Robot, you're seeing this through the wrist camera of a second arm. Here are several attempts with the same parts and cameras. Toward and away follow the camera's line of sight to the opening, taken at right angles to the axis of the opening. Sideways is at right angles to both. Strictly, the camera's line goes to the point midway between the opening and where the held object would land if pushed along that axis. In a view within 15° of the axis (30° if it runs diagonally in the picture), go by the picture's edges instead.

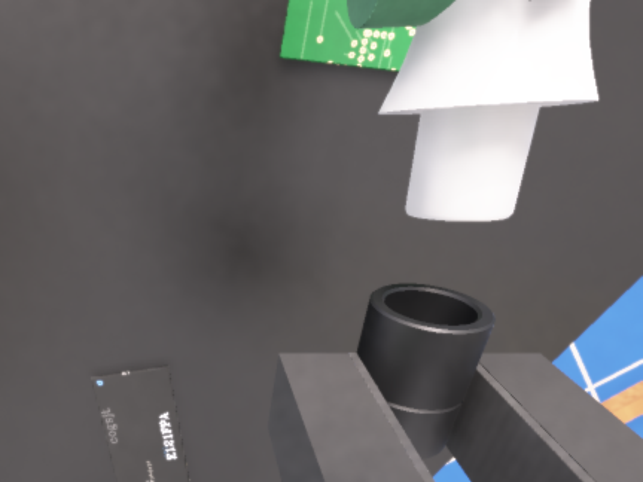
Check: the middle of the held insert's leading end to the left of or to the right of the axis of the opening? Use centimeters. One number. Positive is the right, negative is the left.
0.0
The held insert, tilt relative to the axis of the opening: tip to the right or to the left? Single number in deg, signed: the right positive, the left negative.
+6
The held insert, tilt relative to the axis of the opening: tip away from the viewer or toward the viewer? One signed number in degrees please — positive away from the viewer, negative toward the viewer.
-5
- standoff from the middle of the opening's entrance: 1.5 cm

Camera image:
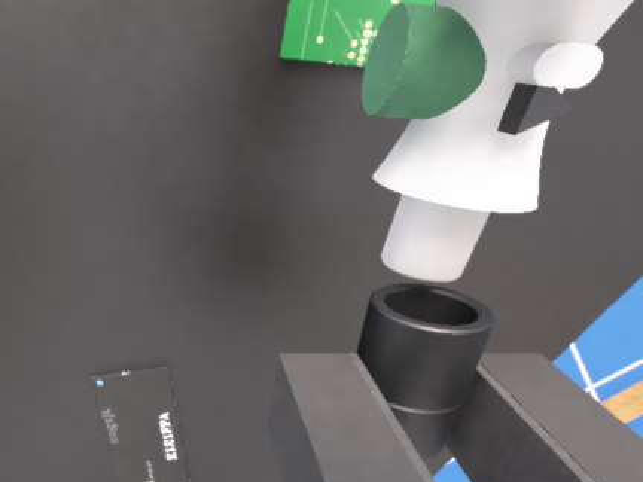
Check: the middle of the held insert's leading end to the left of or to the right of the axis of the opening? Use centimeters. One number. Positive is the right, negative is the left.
-0.3
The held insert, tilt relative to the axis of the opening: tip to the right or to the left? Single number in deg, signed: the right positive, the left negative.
-5
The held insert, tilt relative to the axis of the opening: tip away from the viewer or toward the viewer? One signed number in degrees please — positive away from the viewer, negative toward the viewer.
0
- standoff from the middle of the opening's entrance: 0.3 cm

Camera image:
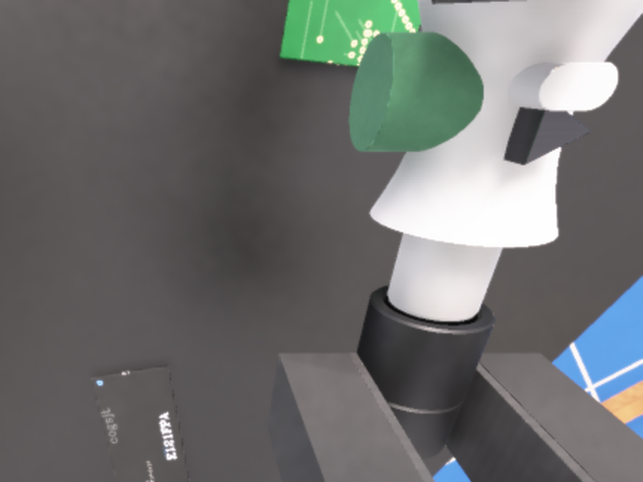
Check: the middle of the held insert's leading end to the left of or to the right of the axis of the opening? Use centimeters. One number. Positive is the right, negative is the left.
0.0
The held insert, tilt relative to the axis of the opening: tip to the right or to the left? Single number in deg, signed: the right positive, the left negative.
0
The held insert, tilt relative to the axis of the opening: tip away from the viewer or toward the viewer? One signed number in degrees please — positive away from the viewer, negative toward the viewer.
0
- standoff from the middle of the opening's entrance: 0.0 cm

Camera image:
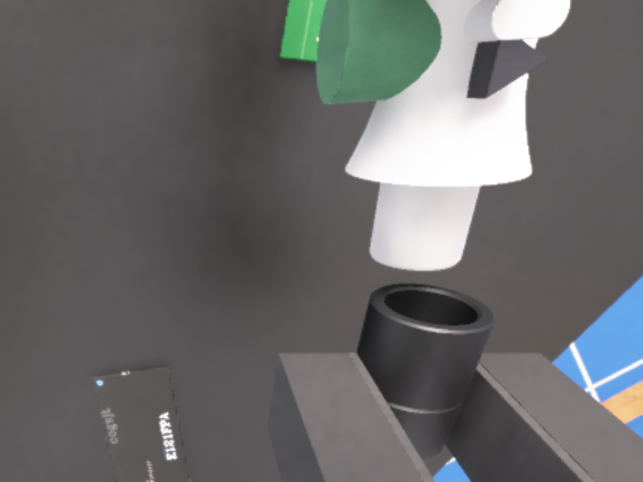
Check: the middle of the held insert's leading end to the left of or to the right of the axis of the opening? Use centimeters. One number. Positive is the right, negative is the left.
-0.5
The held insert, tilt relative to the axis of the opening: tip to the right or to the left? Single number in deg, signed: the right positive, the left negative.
+3
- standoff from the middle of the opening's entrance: 0.7 cm
